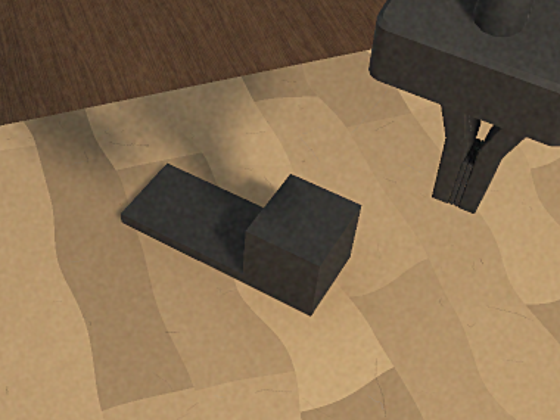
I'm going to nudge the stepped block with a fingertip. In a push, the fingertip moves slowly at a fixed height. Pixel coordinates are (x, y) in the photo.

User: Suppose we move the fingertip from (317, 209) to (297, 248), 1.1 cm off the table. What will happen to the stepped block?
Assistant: It slides, and turns clockwise by about 10° (seen from above).
